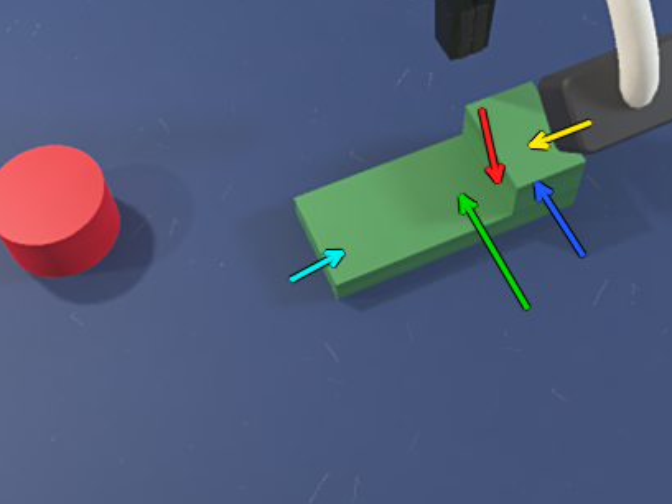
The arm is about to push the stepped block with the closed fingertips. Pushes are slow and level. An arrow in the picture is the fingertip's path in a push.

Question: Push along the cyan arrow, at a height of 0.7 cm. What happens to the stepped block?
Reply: It slides along with almost no turn.
